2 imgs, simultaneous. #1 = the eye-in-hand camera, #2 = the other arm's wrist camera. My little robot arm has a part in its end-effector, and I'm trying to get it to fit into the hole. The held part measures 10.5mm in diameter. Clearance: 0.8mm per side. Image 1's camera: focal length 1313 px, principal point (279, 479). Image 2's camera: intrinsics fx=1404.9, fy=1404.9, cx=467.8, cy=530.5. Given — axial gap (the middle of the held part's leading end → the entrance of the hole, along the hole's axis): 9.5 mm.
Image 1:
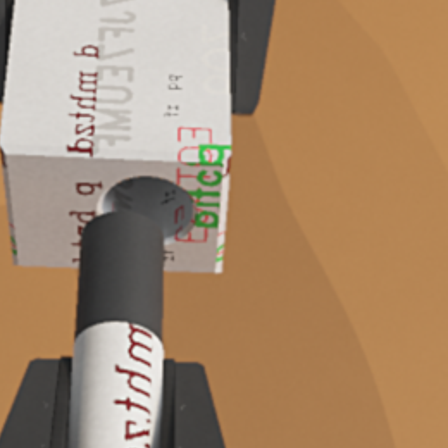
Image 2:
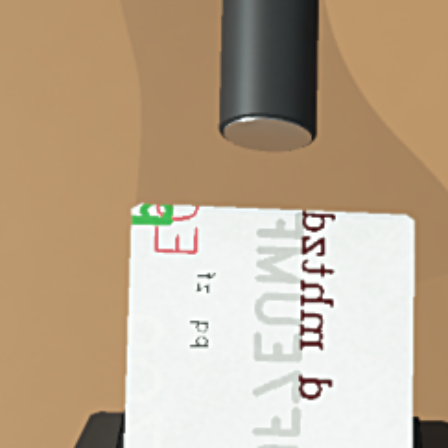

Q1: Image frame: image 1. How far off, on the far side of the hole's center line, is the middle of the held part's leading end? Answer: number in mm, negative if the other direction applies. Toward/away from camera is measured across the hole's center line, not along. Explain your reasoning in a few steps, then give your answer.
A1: Image 1: tip at (122, 238), hole at (147, 212)
Image 2: tip at (267, 136), hole at (240, 235)
Let g be the gap along the axis, d the offset away from image 1's camera, and s the offset to the right in image 1
s ≈ -3.1 mm
In image 1 it looks 3.3 mm out along the axis: 0.72 g + 0.69 d + 0.01 s = 3.3
In image 2 it looks 10.7 mm out along the axis: 0.96 g - 0.29 d - 0.02 s = 10.7
Solving: g = 9.5 mm, d = -5.1 mm
Answer: -5.1
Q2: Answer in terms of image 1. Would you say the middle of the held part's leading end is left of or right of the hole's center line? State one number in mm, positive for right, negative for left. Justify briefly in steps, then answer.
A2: Tip at (122, 238), hole at (147, 212)
Gap along the axis ≈ 9.5 mm
Pushed straight in, it lands at (124, 183)
Its miss has a component of 23.8 px left
Scale that way ≈ 7.67 px/mm
Offset = 23.8 / 7.67 = 3.1 mm
Answer: -3.1
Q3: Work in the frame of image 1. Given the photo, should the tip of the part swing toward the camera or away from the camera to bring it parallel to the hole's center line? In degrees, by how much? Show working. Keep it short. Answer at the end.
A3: If it were straight, the part would be seen about 47° from end-on
It's seen about 47° from end-on
Its back end leans 47 - 47 = 0°
Answer: 0°
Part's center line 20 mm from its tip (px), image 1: (117, 364)
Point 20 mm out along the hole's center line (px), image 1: (144, 330)
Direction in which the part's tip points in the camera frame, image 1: [-0.03, -0.84, 0.54]
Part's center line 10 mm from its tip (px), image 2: (269, 47)
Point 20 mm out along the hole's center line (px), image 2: (244, 61)
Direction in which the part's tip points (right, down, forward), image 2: [-0.01, 1.00, -0.10]
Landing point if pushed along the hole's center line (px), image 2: (265, 221)
